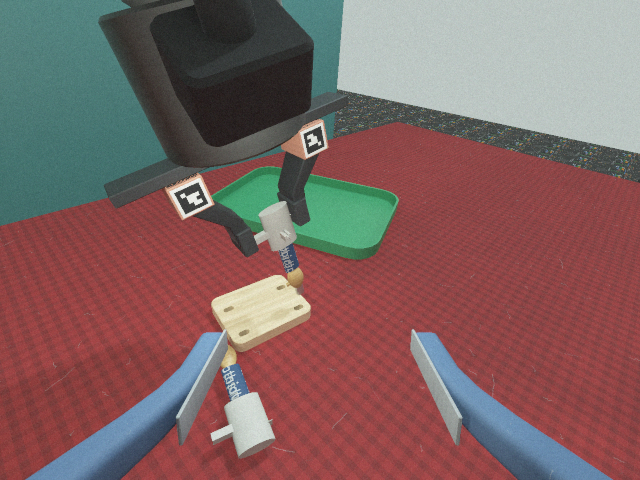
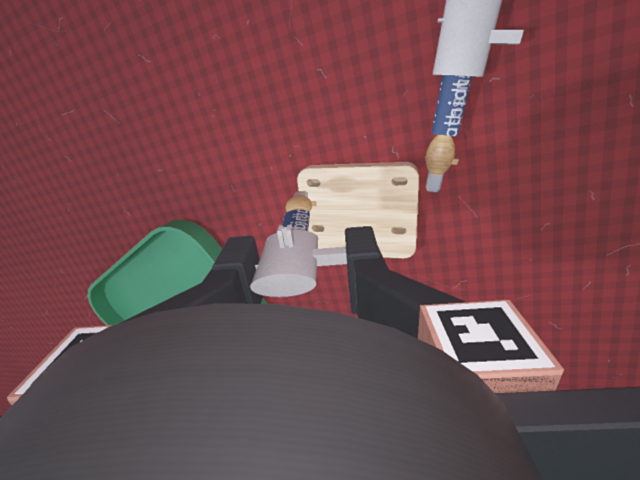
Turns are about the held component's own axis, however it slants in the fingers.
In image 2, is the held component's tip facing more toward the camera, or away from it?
Away
